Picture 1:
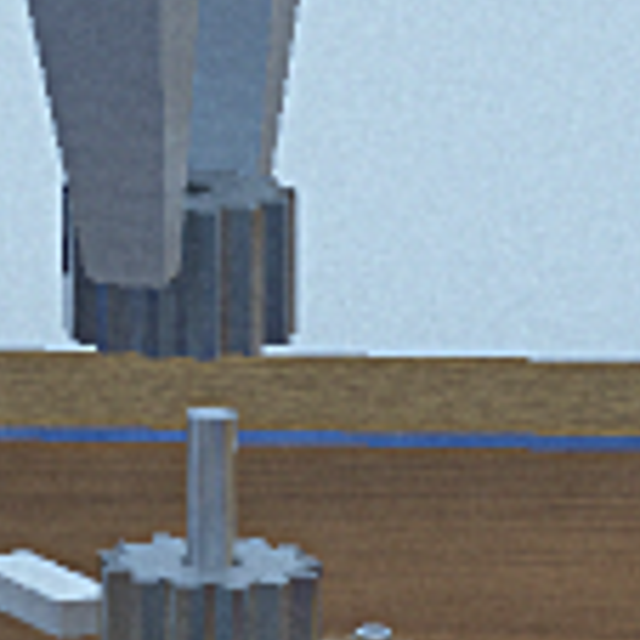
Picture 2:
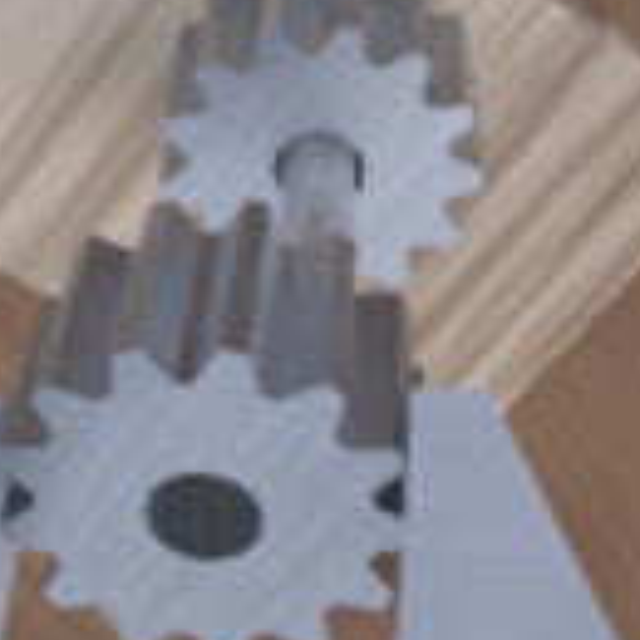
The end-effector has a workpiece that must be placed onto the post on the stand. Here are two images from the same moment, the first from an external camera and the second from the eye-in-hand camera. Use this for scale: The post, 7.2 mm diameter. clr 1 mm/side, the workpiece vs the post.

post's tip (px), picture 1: x=212, y=413
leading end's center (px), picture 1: x=180, y=334
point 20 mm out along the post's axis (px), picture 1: x=213, y=269
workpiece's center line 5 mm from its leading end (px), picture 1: x=180, y=297
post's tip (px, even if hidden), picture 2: x=313, y=295
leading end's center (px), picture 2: x=228, y=359
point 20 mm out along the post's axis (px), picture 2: x=308, y=440
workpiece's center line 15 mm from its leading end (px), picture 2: x=210, y=476
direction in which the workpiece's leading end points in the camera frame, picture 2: [-0.06, -0.42, 0.90]
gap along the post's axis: 11.9 mm
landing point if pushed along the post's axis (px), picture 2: x=236, y=277
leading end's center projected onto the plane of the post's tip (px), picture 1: x=180, y=420
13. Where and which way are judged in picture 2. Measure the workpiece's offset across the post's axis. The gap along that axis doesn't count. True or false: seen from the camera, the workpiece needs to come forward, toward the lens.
False
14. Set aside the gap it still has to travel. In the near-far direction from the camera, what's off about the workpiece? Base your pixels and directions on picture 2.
It's too near the camera.
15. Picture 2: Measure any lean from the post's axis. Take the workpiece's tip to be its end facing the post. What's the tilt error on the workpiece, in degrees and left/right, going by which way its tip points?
2° right
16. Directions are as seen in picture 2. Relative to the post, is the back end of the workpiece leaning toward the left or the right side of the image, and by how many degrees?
Toward the left side, 2 degrees
